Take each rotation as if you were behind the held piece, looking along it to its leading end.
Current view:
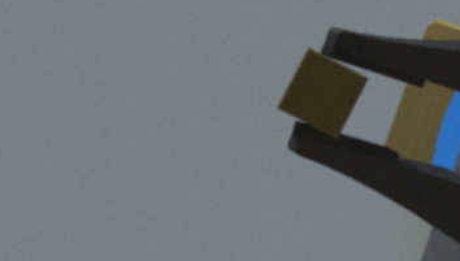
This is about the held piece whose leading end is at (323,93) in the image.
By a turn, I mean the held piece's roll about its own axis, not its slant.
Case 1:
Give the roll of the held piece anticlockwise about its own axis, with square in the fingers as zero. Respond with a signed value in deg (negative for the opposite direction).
+8
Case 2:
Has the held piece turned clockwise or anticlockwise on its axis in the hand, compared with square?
anticlockwise
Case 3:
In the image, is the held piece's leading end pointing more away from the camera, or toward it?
toward
